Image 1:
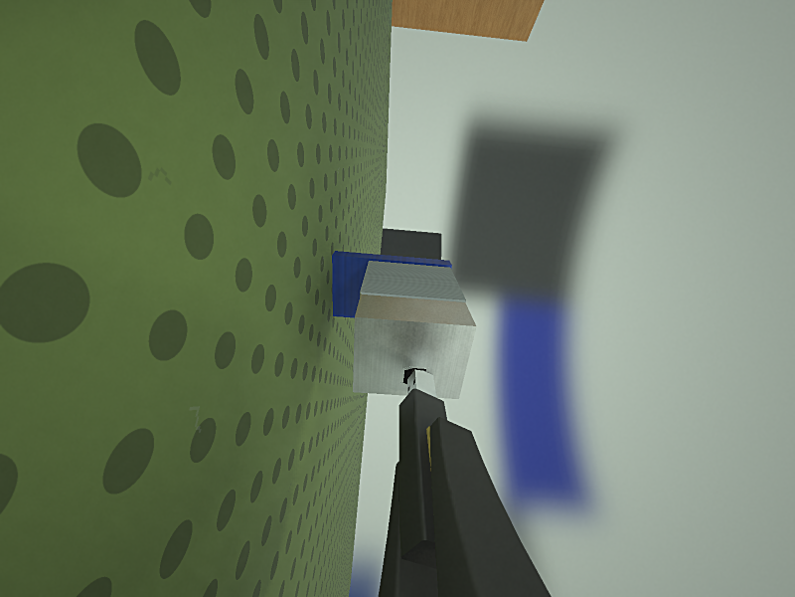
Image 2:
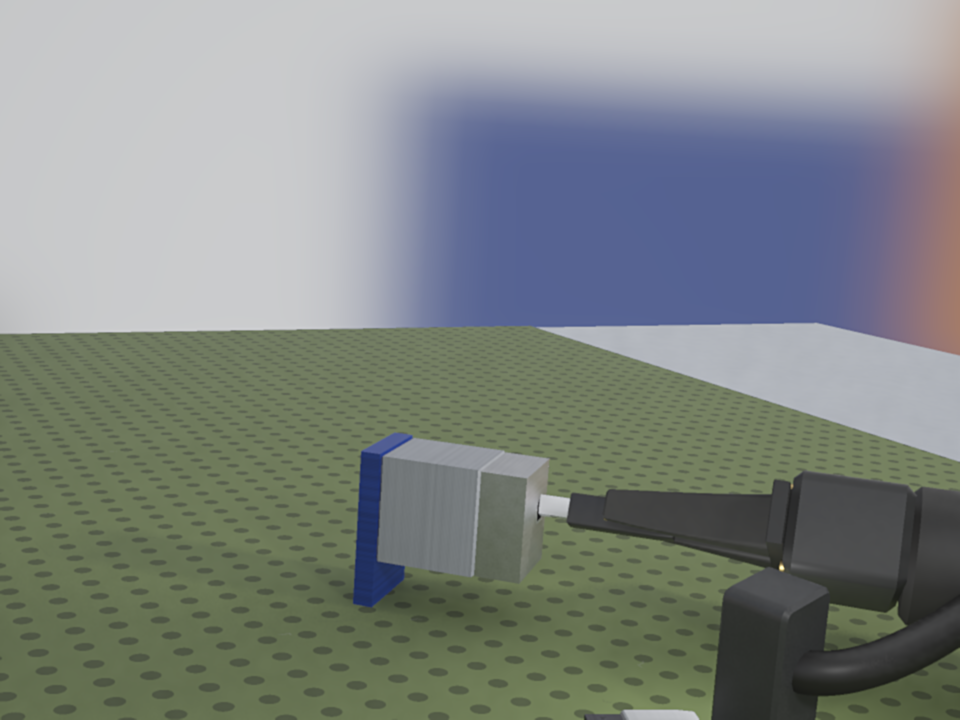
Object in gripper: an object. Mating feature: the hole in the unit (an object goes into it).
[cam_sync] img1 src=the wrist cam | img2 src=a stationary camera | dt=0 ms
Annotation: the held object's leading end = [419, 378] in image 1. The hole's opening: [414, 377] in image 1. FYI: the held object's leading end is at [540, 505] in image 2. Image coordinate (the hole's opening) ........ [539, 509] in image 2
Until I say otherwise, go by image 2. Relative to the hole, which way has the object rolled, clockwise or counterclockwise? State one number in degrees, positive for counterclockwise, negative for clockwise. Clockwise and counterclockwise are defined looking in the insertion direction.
-26
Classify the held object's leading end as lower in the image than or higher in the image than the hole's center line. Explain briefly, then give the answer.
Tip at [540, 505], hole at [539, 509]
Gap along the axis ≈ 0.3 mm
Pushed straight in, it lands at [540, 505]
Its miss has a component of 4.4 px up in the image
Scale that way ≈ 2.53 px/mm
Offset = 4.4 / 2.53 = 1.7 mm
Answer: Higher
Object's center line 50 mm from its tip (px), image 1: [433, 535]
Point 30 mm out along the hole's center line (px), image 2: [613, 521]
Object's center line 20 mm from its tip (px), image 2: [590, 512]
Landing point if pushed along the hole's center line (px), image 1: [419, 377]
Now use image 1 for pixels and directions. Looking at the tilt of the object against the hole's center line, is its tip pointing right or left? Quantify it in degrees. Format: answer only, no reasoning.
0°
